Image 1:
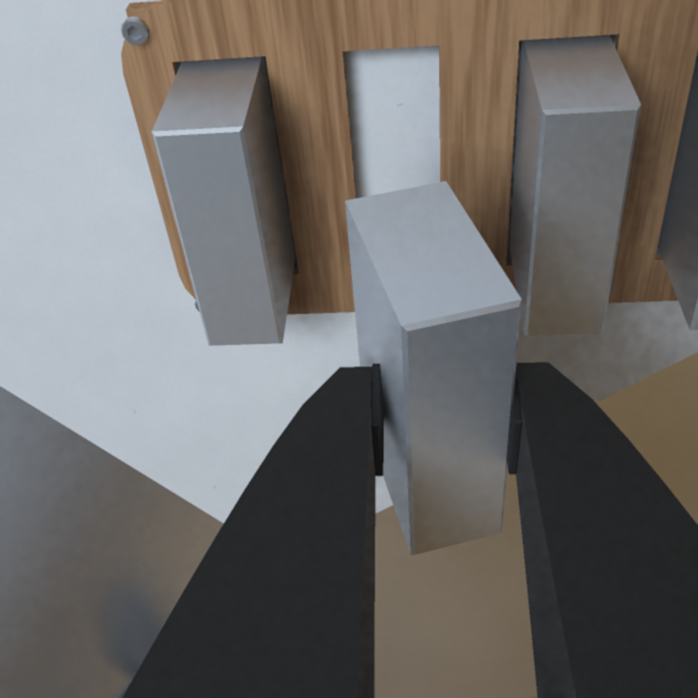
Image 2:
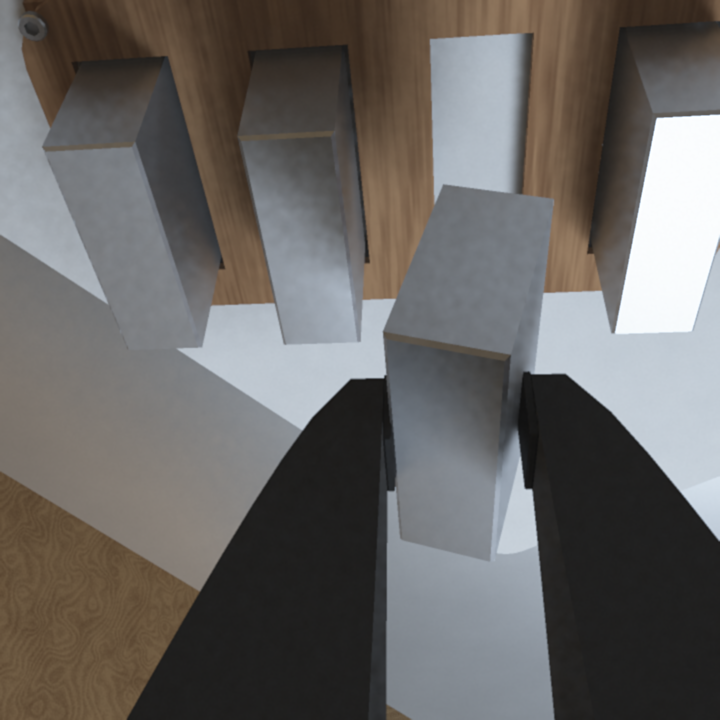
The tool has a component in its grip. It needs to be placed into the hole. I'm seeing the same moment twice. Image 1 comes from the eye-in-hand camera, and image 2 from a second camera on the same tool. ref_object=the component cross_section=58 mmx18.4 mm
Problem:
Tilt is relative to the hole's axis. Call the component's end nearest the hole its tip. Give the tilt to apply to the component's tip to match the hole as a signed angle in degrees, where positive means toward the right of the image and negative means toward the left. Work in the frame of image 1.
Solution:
+16.0°
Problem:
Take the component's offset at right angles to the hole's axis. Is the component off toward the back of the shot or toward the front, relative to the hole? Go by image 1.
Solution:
Toward the back
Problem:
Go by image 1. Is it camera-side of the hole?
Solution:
No.
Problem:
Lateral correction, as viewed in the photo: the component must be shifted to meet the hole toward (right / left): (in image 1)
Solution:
Left
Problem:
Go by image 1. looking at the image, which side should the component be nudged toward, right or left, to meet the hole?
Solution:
left
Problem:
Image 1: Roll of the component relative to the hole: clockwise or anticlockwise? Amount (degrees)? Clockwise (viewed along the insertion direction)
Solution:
0.5 deg clockwise
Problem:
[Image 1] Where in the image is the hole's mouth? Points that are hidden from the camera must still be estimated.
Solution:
x=396, y=170
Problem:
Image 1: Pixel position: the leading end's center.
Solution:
x=400, y=314
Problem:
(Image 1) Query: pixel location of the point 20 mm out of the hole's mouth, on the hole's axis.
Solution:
x=396, y=217
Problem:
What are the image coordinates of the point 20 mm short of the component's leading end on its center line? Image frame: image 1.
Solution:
x=430, y=381
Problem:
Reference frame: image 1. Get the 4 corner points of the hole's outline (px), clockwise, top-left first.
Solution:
x=342, y=51, x=439, y=45, x=441, y=268, x=362, y=271
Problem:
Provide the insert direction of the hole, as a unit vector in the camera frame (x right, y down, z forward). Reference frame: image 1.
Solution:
[0.04, -0.68, 0.73]
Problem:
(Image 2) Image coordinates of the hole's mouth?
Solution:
x=479, y=159
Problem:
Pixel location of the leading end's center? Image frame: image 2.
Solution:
x=492, y=312
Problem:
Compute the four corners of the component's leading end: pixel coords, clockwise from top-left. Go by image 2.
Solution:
x=448, y=185, x=550, y=199, x=526, y=413, x=448, y=397
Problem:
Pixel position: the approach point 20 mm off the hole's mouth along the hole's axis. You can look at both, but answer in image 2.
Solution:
x=484, y=215
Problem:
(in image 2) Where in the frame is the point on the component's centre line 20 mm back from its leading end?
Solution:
x=467, y=391
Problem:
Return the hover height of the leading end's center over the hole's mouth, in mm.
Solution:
51
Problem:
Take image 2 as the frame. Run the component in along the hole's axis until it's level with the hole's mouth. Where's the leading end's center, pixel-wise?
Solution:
x=476, y=153
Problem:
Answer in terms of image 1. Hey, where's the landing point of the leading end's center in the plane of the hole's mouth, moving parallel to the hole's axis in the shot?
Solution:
x=399, y=177
